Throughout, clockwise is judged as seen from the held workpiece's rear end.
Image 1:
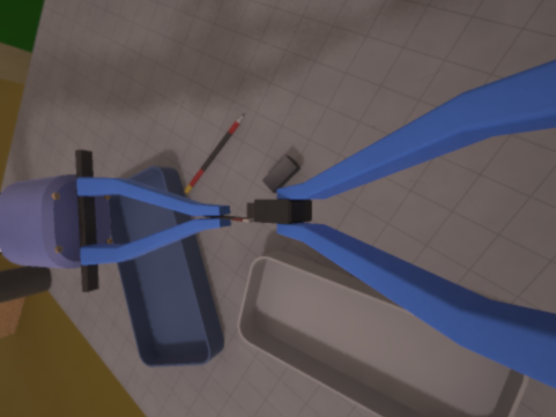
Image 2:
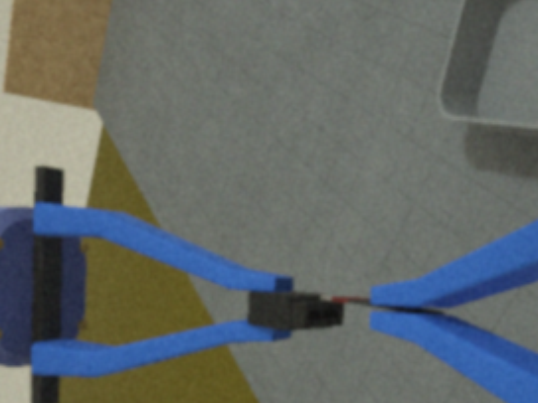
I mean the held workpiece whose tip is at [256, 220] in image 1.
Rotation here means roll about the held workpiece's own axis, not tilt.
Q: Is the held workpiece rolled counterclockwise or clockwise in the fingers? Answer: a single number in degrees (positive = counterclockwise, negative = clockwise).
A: 0.4
